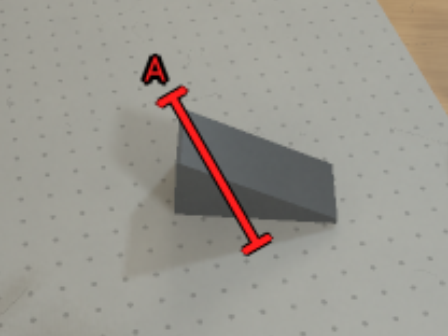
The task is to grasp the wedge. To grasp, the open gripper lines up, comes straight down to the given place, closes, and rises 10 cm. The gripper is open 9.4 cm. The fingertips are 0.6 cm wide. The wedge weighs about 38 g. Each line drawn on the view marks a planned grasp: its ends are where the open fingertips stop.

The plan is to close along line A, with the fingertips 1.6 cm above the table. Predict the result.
It's held firmly, and lifts cleanly.
